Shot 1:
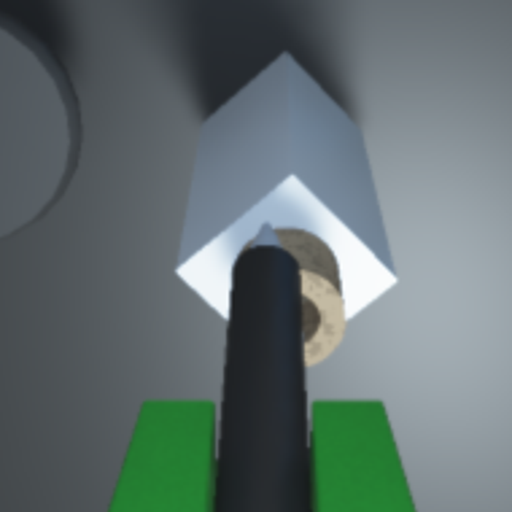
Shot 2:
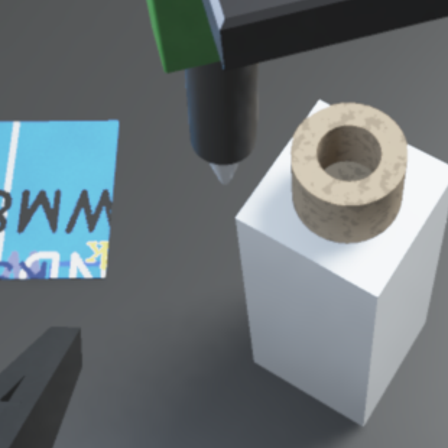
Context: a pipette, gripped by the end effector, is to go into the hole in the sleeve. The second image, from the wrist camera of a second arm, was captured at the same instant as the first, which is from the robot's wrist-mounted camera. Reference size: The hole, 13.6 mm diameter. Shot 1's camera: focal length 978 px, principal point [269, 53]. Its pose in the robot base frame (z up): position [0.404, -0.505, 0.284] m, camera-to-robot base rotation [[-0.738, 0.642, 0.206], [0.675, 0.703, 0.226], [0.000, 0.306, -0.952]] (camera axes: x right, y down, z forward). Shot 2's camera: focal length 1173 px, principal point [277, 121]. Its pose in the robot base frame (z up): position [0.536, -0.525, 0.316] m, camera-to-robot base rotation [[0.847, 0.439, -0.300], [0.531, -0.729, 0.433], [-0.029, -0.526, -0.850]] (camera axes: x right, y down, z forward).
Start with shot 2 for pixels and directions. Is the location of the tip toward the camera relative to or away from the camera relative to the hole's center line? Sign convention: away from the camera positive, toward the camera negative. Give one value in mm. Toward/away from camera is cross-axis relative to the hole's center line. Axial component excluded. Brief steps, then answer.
Shot 2: tip at [225, 180], hole at [349, 153]
Shot 1: tip at [266, 226], hole at [288, 319]
Let g be the gap along the axis, d the offset away from shot 2's camera, and s the offset to the right in shot 2
s ≈ -25.0 mm
In shot 2 it looks -6.5 mm out along the axis: 0.5 g + 0.86 d + 0.09 s = -6.5
In shot 1 it looks -3.5 mm across the axis (right is positive): 0.96 d - 0.27 s = -3.5
Solving: g = 9.9 mm, d = -10.7 mm
=> -10.7

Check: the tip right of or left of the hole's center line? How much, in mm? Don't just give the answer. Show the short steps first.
Tip at [225, 180], hole at [349, 153]
Gap along the axis ≈ 9.9 mm
Pushed straight in, it lands at [228, 203]
Its miss has a component of 122.7 px left
Scale that way ≈ 4.9 px/mm
Offset = 122.7 / 4.9 = 25.0 mm
=> Left, 25.0 mm

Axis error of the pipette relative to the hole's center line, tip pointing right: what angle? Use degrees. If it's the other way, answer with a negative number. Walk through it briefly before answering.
Tip at [225, 180]
30 mm back along its center line: [222, 95]
If it were straight, that would be at [213, 96]
The difference has a component of 8.7 px right
At about 5.78 px/mm, that's 8.7 / 5.78 = 1.5 mm
Its back end leans asin(1.5 / 30) = 3° that way, so its tip points left
=> -3
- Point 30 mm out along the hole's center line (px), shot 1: [291, 414]
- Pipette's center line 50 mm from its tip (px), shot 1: [264, 407]
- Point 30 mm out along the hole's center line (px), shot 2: [352, 71]
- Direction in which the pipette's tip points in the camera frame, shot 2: [-0.02, 0.53, 0.85]
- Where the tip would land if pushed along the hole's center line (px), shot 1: [266, 203]
